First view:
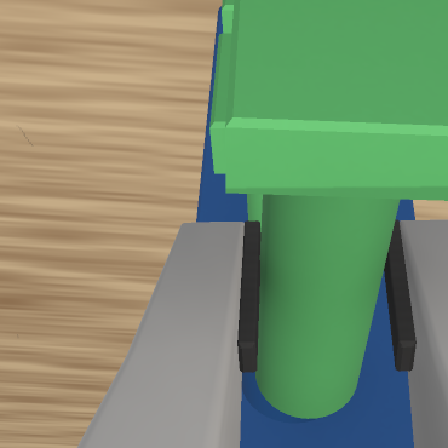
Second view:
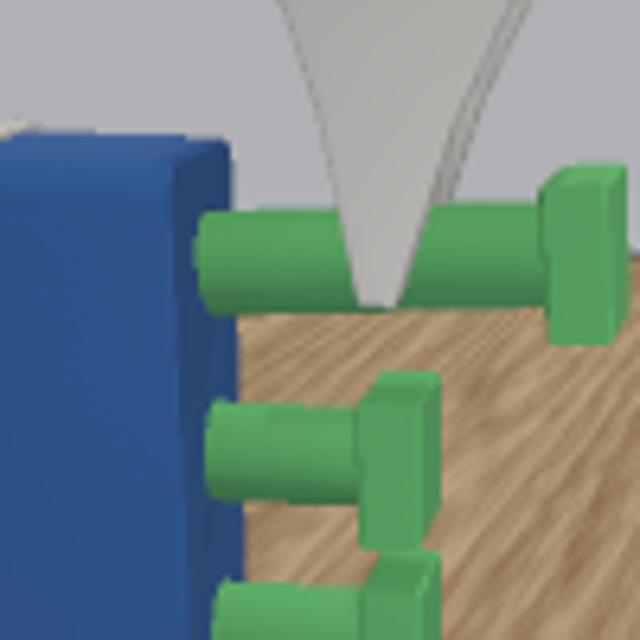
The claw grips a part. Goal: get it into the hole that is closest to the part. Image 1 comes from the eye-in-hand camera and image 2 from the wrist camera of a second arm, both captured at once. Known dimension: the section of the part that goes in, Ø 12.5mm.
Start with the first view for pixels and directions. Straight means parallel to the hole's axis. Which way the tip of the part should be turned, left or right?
It should be turned to the right.

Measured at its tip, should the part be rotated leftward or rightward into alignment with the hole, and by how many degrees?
Rightward, 4°

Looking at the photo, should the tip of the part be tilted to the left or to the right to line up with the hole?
To the right.

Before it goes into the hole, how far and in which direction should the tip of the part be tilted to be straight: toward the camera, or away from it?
4° toward the camera

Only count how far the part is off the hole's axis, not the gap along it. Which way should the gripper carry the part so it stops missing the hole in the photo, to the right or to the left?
It should carry it to the left.
